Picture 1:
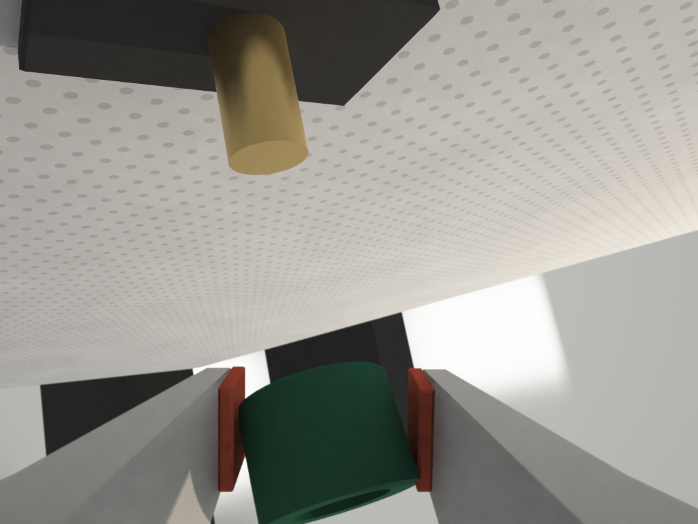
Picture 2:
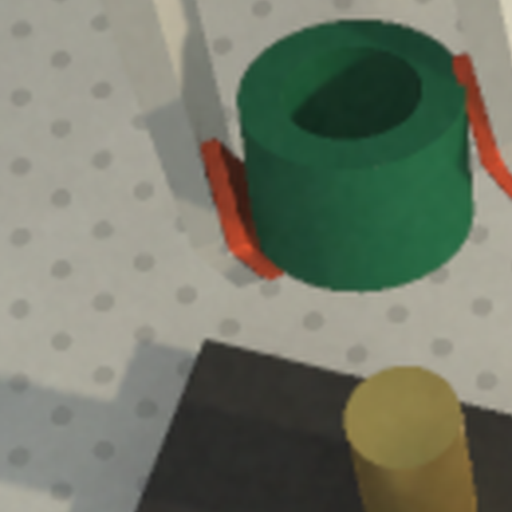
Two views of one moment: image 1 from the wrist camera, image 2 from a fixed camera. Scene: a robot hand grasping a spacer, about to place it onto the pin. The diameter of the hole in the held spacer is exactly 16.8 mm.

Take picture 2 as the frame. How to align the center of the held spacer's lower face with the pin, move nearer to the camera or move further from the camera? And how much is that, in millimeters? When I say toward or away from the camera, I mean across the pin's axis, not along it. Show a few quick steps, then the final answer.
Picture 2: leading end at (363, 217), pin at (402, 416)
Picture 1: leading end at (312, 392), pin at (268, 158)
Let g be the gap along the axis, d the offset away from picture 2's camera, and s the offset to the right in picture 2
s ≈ 0.2 mm
In picture 2 it looks 24.6 mm out along the axis: 0.5 g + 0.87 d = 24.6
In picture 1 it looks 41.4 mm out along the axis: 0.92 g - 0.4 d - 0.01 s = 41.4
Solving: g = 45.8 mm, d = 1.9 mm
So: nearer, 1.9 mm

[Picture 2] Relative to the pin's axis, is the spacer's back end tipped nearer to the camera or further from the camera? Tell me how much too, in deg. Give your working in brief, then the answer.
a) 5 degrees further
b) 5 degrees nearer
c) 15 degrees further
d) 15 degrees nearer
If it were straight, the spacer would be seen about 33° from end-on
It's seen about 48° from end-on
Its back end leans 48 - 33 = 15° further from the camera, so its leading end points nearer to the camera
So: c
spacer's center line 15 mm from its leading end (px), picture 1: (334, 478)
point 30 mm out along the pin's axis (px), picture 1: (295, 306)
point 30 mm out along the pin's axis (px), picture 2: (379, 300)
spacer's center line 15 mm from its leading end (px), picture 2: (354, 121)
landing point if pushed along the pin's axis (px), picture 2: (401, 403)
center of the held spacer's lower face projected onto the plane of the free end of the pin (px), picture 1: (268, 154)

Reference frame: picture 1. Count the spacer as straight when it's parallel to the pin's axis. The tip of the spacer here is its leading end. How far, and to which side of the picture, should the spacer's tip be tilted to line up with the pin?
4° to the right

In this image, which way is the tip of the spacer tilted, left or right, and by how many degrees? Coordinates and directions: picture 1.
Left, 4 degrees
